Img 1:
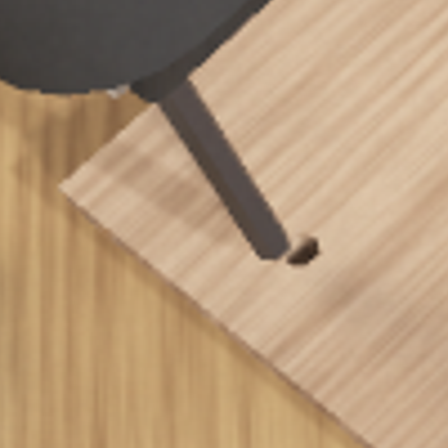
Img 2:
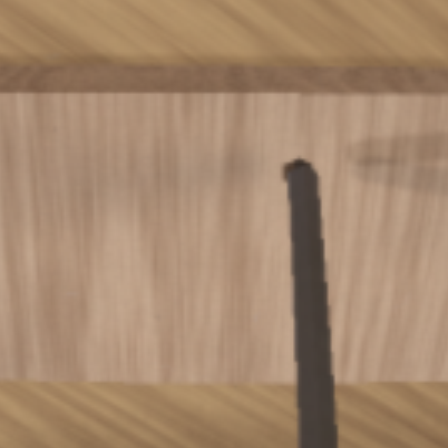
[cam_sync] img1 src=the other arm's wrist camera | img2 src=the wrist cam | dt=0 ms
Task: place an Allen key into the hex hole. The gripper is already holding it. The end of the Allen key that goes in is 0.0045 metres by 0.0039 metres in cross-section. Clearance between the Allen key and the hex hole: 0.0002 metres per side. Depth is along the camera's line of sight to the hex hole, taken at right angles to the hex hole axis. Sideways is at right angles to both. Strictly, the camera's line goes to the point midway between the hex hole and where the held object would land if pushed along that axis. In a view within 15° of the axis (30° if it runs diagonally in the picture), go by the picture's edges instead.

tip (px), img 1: [273, 246]
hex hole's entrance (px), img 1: [301, 250]
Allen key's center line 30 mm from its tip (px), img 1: [193, 122]
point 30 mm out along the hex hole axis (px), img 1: [214, 126]
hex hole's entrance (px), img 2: [298, 172]
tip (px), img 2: [302, 177]
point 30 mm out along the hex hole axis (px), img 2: [317, 325]
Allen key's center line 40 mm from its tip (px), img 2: [315, 407]
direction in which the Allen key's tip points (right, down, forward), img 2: [0.06, -0.57, 0.82]
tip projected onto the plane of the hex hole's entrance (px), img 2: [300, 157]
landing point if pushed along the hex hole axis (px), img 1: [286, 264]
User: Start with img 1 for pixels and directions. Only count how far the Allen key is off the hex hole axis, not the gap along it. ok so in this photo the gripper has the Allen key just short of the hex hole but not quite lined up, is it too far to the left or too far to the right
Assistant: too far to the left
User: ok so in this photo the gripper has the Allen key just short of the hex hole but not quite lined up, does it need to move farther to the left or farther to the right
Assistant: farther to the right
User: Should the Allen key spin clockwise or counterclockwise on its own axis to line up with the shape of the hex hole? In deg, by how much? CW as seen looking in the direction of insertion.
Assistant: Unclear from this view: somewhere between 9 deg clockwise and 19 deg counterclockwise. I'd look again from closer, or from another side.
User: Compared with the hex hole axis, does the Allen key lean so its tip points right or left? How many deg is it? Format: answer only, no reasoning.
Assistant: left, 1 deg
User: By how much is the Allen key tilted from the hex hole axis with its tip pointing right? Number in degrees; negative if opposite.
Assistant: -1
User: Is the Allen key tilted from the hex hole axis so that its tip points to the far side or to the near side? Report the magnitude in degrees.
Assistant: far side, 2 deg
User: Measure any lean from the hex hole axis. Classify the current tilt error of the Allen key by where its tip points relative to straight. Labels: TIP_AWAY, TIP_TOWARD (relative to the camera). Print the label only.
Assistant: TIP_AWAY
